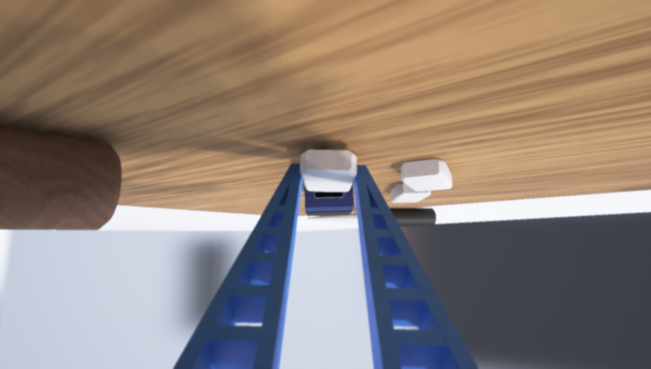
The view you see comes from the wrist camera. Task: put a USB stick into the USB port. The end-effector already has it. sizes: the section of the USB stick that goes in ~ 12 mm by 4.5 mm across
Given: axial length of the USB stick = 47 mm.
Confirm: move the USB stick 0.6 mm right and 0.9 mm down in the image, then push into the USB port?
Not yet. Turn the USB stick 2.8° counterclockwise, as seen from its tail end. Then make that move, and guide it straight in.
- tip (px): (327, 186)
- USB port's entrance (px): (329, 191)
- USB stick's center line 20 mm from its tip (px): (328, 177)
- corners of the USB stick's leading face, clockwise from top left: (313, 181), (342, 182), (341, 192), (313, 191)
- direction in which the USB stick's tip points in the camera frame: [0.00, 0.17, 0.99]
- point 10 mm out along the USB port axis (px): (329, 188)
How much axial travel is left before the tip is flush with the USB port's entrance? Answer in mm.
Hard to tell from nearly end-on: about 0 to 15 mm. A look from the side would help.
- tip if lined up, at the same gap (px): (329, 188)
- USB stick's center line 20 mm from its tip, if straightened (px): (328, 178)
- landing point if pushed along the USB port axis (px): (327, 189)
